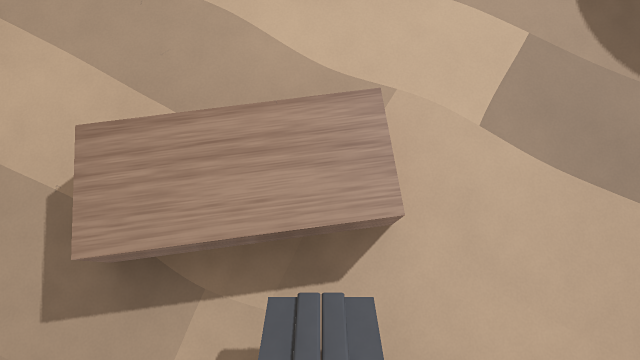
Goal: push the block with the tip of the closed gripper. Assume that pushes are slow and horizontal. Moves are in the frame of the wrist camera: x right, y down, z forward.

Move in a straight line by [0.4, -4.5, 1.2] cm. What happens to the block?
It slides, and turns counterclockwise by about 30° (seen from above).
